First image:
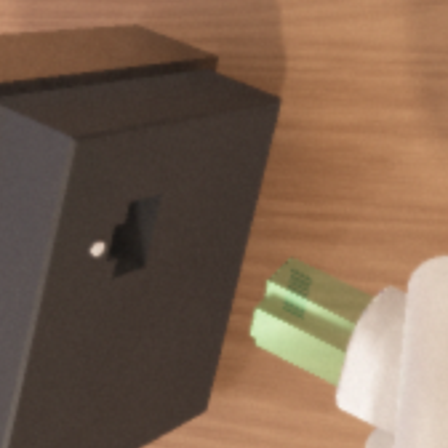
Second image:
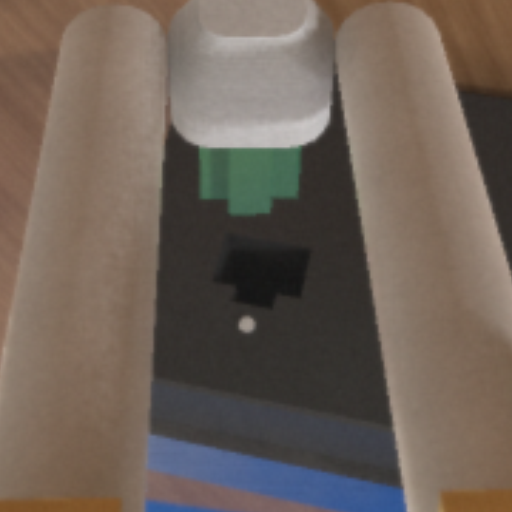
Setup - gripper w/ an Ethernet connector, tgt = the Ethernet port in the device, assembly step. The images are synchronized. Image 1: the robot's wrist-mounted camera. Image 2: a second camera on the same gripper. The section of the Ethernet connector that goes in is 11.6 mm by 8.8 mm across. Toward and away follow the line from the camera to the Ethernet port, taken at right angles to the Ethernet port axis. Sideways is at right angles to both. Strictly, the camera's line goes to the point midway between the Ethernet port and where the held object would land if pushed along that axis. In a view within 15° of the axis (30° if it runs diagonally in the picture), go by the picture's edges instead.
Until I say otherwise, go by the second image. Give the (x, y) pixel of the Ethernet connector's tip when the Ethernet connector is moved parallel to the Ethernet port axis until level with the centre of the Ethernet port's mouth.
[267, 258]

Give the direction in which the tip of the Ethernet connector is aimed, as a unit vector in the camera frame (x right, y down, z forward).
[-0.02, 0.66, 0.76]

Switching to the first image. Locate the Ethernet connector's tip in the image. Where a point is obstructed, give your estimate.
[272, 299]

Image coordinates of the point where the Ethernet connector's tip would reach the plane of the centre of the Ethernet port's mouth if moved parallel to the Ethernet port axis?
[141, 236]

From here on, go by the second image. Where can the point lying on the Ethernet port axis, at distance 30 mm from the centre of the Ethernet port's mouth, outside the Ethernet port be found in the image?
[238, 164]

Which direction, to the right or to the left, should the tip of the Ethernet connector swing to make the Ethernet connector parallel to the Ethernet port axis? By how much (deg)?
Right, 7.6 degrees

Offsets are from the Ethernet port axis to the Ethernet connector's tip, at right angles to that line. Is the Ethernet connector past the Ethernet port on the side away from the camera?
Yes

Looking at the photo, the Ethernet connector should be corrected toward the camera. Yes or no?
Yes

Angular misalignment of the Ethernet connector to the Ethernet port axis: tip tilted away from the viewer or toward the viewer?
Toward

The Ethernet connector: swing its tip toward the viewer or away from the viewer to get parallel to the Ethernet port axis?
Away

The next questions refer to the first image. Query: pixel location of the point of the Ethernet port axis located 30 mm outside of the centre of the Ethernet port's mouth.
[297, 311]

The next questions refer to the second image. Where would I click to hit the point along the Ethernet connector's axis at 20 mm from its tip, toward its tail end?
[250, 77]

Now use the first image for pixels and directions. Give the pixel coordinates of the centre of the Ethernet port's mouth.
[137, 235]

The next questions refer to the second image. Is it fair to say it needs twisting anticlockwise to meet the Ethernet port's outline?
No

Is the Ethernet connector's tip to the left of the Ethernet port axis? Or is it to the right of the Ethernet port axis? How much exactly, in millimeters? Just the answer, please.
Right, 1 mm

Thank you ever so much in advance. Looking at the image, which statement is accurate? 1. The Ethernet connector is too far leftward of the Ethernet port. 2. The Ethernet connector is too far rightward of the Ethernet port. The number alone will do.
2

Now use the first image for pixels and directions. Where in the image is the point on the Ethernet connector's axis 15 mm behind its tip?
[362, 344]

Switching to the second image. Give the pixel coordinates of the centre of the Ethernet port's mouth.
[262, 265]

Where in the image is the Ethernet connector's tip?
[248, 175]
